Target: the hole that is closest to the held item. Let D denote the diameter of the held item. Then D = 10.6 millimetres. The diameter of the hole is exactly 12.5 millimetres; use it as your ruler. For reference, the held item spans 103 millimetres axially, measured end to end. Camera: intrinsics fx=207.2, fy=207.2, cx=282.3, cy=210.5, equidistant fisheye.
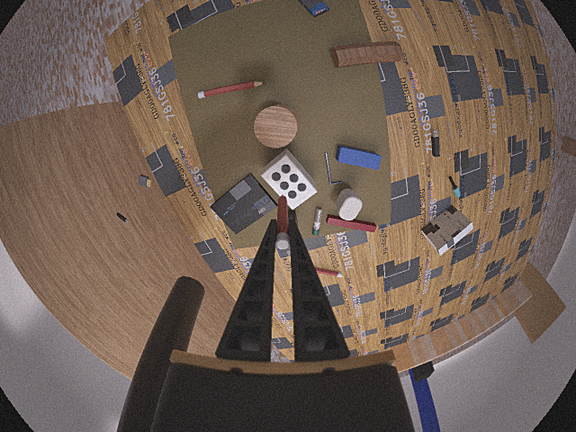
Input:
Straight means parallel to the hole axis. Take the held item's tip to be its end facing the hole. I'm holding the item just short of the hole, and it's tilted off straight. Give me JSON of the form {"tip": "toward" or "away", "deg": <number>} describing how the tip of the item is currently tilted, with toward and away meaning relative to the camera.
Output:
{"tip": "away", "deg": 2}
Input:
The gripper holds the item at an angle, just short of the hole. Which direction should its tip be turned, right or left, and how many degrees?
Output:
Right, 3 degrees
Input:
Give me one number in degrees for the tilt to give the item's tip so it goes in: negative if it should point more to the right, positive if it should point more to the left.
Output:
-3°
